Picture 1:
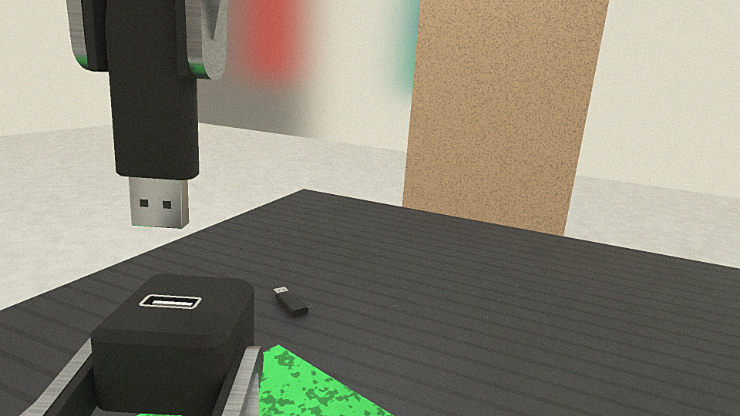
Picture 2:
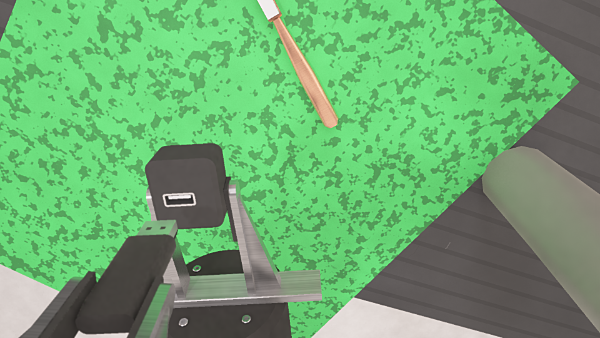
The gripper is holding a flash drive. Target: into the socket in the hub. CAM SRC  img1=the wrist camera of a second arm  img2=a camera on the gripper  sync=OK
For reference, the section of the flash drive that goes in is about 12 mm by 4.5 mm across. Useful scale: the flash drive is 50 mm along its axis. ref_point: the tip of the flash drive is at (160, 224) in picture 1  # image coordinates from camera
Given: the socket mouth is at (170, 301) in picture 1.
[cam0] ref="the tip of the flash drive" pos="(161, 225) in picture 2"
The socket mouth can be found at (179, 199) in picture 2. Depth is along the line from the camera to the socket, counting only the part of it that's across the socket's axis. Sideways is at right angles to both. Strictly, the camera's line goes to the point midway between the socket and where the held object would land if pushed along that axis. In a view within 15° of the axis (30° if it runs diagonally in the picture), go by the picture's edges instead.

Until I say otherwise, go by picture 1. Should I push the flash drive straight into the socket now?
No. Shift the flash drive 1 mm right and 1 mm to the near side. Then guide it straight in.

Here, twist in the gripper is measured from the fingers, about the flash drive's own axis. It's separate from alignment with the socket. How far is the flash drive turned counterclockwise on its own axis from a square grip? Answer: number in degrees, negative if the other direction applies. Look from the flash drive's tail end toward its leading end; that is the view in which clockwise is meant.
9
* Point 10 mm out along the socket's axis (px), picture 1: (169, 264)
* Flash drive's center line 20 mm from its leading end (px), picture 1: (156, 140)
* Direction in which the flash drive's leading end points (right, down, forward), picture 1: [-0.07, 0.96, 0.27]
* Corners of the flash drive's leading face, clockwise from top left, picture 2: (145, 220), (176, 219), (178, 229), (147, 230)
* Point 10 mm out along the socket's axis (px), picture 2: (173, 211)
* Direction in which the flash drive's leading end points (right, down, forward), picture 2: [-0.01, -0.42, 0.91]
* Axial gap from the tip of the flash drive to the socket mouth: 20 mm
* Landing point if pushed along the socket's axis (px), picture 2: (175, 199)
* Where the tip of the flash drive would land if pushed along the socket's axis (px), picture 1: (164, 301)
